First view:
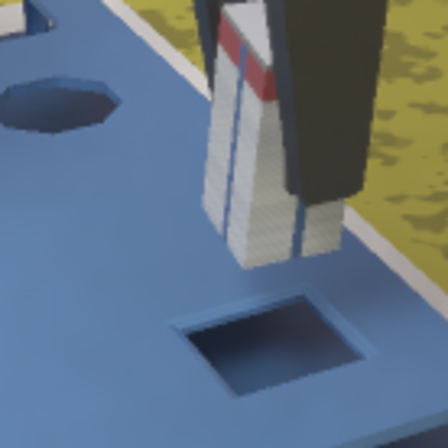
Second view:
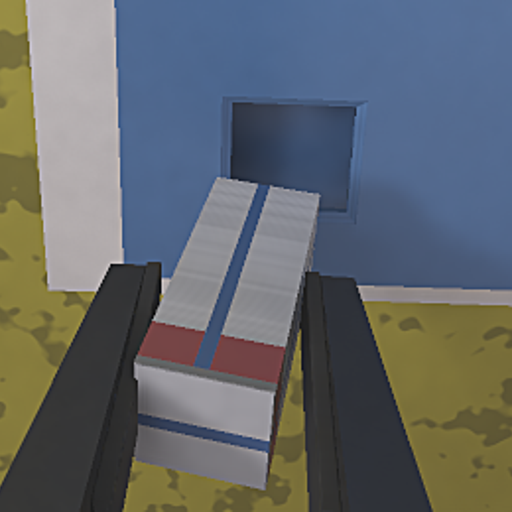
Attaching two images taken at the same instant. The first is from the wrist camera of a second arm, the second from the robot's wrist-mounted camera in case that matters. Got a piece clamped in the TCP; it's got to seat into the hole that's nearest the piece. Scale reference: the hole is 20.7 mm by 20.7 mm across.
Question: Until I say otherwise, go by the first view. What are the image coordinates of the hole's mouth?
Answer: (271, 336)
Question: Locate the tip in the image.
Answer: (270, 228)
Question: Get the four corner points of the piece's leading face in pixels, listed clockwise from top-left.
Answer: (202, 207), (296, 189), (338, 249), (243, 269)
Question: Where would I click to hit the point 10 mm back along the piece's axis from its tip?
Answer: (277, 171)
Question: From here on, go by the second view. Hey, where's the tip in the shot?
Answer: (264, 227)
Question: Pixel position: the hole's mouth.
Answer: (291, 162)
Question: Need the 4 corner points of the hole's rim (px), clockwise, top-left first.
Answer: (231, 105), (357, 110), (347, 216), (228, 212)
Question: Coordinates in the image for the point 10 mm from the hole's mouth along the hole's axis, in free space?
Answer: (293, 195)
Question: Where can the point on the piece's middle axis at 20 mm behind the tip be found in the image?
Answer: (231, 331)
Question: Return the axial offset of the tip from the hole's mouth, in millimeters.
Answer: 21.1
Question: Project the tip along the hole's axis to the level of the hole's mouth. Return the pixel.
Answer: (265, 152)
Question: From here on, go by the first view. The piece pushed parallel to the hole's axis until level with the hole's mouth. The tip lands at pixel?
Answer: (274, 354)
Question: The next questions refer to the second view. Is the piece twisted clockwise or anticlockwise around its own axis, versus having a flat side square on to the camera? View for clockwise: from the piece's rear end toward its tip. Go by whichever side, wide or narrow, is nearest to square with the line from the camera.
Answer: Anticlockwise
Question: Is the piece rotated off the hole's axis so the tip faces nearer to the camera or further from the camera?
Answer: Nearer
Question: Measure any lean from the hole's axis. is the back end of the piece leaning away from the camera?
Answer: yes
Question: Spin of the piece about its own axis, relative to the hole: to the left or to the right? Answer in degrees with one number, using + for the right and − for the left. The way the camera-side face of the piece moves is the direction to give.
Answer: 2
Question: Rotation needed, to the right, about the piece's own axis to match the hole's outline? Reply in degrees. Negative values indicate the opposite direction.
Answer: -2
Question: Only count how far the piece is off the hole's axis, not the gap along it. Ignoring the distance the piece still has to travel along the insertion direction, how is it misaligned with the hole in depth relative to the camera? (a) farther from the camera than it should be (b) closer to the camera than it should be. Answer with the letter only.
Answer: b
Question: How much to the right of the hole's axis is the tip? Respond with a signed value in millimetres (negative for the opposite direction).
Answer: -4.3
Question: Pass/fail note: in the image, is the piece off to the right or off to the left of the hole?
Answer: Off to the left
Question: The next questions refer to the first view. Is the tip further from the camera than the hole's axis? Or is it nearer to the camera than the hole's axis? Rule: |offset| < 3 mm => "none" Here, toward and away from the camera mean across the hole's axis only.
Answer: Nearer
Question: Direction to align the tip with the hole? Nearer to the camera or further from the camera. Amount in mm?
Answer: 4.7 mm further
